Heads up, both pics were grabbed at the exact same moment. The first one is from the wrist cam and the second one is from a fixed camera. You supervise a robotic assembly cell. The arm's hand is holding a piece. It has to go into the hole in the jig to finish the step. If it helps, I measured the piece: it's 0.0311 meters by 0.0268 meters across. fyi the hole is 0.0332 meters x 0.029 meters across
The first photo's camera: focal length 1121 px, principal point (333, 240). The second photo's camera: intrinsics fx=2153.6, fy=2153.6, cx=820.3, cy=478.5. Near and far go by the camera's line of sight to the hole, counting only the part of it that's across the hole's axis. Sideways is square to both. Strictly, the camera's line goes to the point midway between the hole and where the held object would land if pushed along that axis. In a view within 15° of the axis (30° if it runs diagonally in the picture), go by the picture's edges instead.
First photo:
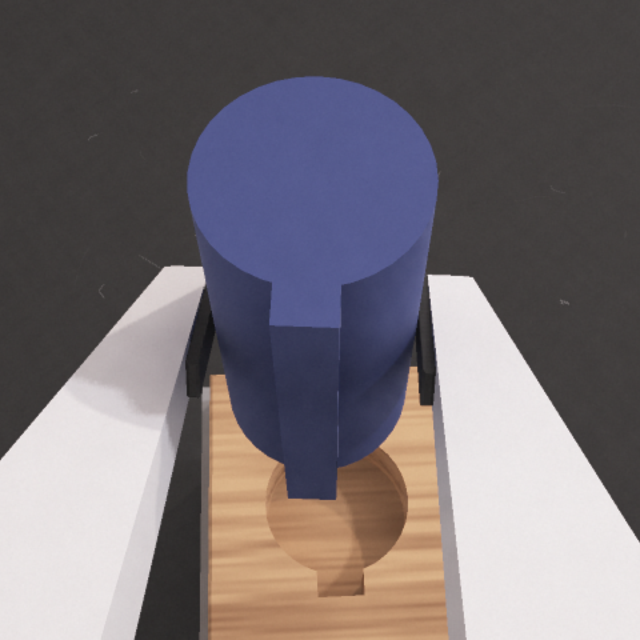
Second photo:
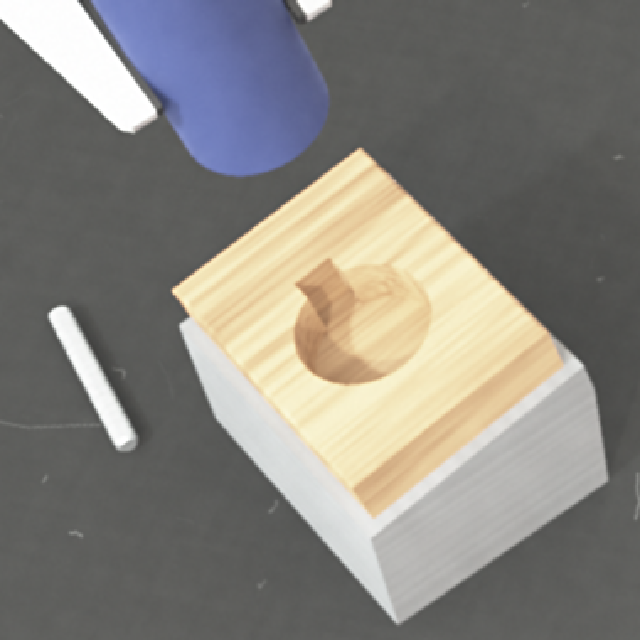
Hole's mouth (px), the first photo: (336, 501)
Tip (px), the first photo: (317, 384)
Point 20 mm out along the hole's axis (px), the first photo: (337, 469)
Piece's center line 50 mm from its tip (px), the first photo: (313, 214)
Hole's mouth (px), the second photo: (362, 323)
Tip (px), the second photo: (256, 114)
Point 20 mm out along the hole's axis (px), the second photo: (329, 269)
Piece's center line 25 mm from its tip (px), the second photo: (201, 21)
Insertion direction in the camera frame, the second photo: [0.13, 0.47, 0.87]
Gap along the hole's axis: 64.8 mm
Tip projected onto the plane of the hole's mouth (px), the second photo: (371, 309)
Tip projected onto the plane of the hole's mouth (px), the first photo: (320, 508)
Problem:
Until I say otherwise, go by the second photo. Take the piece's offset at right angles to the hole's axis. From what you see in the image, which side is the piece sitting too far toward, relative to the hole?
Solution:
The right
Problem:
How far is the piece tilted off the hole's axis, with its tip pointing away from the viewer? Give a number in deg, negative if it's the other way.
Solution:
0
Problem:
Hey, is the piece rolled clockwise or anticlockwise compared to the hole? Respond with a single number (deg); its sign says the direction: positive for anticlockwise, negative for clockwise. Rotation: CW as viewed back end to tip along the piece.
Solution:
-5
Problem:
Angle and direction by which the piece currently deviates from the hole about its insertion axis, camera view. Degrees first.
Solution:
5° clockwise
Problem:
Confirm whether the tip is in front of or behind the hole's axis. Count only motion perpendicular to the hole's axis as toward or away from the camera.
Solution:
Behind
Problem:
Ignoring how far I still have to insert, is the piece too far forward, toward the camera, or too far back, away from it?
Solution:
It's too far back.
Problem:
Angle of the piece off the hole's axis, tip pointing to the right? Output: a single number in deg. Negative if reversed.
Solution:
0
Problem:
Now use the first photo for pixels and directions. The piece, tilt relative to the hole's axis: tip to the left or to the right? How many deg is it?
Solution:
0 deg
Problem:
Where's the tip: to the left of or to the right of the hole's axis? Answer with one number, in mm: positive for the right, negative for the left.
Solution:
-3.3
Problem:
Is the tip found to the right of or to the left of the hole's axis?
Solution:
Left
